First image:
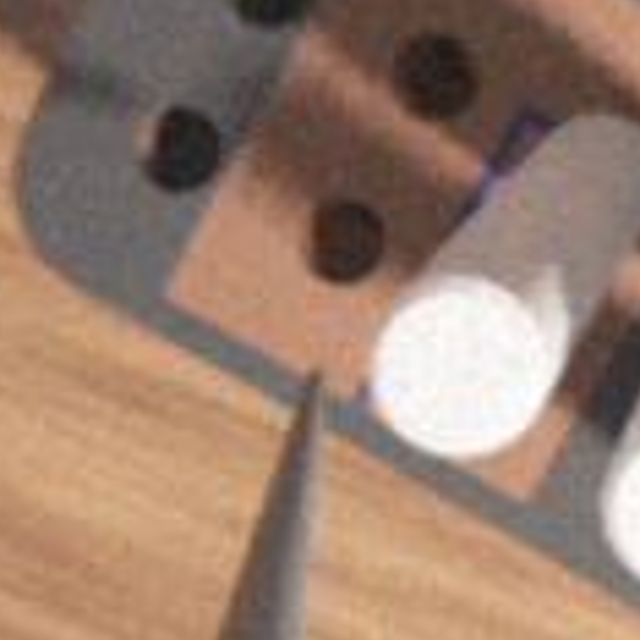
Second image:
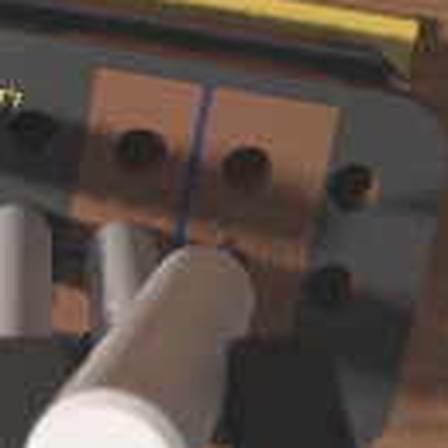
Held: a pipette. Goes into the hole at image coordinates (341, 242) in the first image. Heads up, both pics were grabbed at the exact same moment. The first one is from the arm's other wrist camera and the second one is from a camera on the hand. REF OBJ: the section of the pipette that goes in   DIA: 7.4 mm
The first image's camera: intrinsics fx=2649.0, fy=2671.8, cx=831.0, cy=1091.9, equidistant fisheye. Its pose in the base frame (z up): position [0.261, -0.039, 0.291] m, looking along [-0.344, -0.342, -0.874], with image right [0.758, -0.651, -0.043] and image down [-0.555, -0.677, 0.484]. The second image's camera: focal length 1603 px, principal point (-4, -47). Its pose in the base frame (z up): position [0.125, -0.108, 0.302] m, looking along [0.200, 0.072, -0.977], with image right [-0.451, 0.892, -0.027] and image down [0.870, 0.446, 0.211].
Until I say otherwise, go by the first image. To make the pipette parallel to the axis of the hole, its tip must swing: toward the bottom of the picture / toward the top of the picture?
down

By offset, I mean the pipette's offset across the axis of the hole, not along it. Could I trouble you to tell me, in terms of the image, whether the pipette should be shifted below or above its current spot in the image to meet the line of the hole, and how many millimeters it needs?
Above, 4 mm

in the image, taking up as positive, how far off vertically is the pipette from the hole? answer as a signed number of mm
-4 mm

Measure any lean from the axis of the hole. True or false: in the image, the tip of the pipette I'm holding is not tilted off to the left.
False

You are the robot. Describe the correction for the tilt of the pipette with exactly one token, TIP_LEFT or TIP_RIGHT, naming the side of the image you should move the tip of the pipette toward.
TIP_RIGHT
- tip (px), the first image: (317, 374)
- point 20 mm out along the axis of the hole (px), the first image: (290, 287)
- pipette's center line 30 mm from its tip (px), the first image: (269, 594)
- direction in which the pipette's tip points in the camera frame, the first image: [-0.04, -0.72, 0.69]
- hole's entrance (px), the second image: (247, 170)
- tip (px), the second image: (231, 242)
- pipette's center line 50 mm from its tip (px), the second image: (199, 302)
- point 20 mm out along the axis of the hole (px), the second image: (263, 216)
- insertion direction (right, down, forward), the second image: [0.03, -0.21, 0.98]
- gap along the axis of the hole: 35 mm
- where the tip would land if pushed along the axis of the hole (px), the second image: (206, 159)
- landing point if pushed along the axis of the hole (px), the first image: (401, 285)

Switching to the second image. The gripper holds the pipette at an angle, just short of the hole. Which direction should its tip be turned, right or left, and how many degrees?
Left, 6 degrees

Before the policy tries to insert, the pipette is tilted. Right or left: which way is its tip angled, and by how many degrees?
Right, 6 degrees
